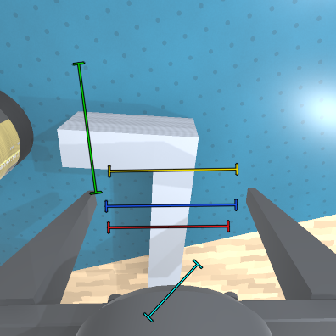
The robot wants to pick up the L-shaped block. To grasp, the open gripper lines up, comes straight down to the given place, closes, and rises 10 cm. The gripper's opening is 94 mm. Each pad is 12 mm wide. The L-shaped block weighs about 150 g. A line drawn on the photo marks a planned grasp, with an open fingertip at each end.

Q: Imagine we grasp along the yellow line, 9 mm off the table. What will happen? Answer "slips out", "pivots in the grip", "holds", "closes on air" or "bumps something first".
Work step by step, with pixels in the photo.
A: Open fingertips: [109, 171] and [236, 169]
Way in: clear.
The fingers overlap it by 21 mm from their tips.
Width at the pads: 26 mm
Once gripped, the pads press on it about 5° from head-on.
Weight: about 150 g
Center of mass: [155, 205], 30 mm horizontally from the middle of where it's gripped
The pads can hold that.
Answer: holds
